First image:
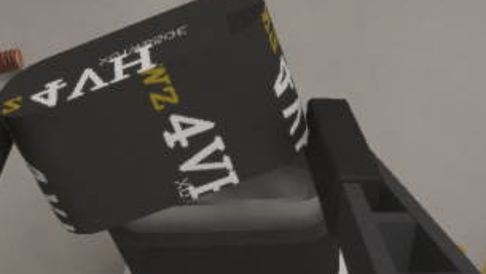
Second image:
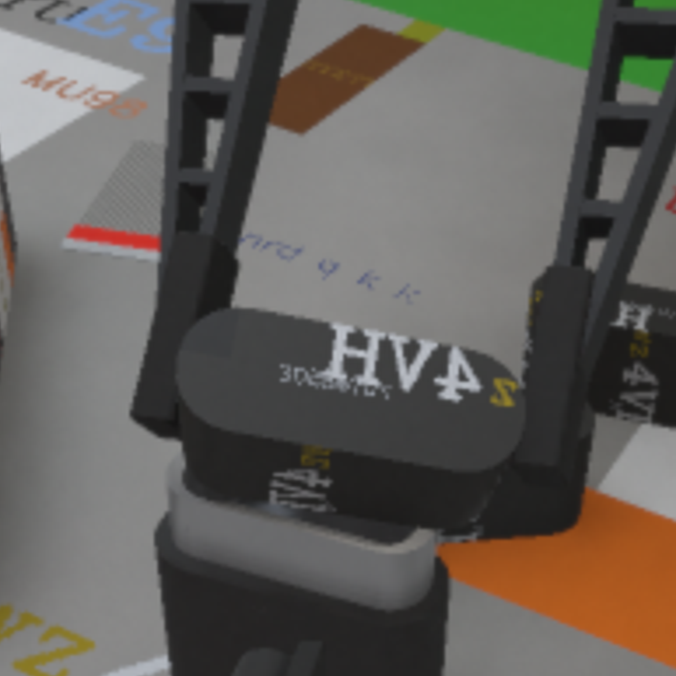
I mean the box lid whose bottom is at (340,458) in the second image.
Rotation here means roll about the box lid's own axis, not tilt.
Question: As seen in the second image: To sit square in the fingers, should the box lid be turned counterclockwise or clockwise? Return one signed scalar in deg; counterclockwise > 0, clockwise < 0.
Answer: -6
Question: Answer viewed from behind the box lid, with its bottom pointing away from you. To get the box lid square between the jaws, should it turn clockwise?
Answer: Yes
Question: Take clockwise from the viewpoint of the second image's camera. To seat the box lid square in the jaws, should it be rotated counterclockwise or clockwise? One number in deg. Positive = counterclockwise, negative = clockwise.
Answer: -6
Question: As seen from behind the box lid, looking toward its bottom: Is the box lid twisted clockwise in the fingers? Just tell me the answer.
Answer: No
